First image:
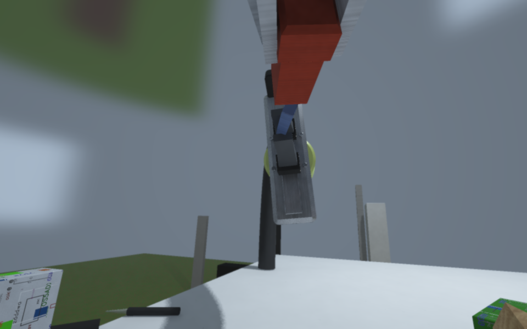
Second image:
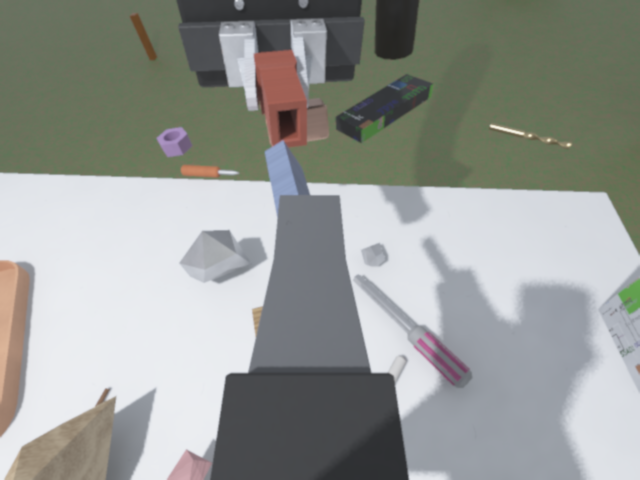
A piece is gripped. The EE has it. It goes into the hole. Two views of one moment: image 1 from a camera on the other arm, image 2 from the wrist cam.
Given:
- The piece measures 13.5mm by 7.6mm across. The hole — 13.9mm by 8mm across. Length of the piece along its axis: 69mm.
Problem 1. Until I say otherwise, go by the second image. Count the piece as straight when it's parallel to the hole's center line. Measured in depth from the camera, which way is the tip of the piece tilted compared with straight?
Away from the camera
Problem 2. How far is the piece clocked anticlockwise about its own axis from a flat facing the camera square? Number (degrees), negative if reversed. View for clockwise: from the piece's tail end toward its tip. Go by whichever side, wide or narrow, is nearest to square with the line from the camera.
19
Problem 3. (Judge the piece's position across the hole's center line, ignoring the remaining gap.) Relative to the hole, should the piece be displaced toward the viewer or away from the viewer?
Away from the viewer
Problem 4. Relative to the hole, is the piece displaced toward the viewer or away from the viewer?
Toward the viewer
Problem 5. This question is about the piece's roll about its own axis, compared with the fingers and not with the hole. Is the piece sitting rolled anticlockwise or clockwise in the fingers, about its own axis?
anticlockwise
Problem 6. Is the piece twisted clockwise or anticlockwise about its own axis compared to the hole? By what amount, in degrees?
27° anticlockwise
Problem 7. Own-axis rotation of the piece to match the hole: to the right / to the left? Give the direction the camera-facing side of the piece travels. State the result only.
right
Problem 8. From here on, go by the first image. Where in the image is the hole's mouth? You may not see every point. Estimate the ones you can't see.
(288, 85)
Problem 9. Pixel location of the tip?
(291, 104)
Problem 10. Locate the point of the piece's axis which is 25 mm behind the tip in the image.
(286, 119)
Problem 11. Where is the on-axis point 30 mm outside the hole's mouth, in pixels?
(282, 114)
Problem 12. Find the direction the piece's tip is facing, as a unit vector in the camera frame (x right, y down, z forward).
[0.04, -0.17, -0.98]
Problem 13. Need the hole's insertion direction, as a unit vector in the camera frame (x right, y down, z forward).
[0.04, -0.28, -0.96]
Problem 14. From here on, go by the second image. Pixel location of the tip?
(283, 159)
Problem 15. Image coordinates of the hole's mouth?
(288, 126)
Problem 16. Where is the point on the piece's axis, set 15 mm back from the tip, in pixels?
(290, 184)
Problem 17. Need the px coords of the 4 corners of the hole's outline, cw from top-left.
(278, 112), (297, 110), (298, 138), (280, 141)
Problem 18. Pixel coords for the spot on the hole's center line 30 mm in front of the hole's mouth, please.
(302, 172)
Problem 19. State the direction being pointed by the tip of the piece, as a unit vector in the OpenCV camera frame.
[-0.19, -0.71, 0.68]
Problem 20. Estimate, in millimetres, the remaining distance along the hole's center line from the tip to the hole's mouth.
28 mm
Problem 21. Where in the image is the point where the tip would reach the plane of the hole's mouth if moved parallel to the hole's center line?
(273, 116)
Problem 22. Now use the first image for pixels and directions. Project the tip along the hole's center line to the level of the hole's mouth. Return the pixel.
(299, 75)
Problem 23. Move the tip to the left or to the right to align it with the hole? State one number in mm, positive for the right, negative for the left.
-4
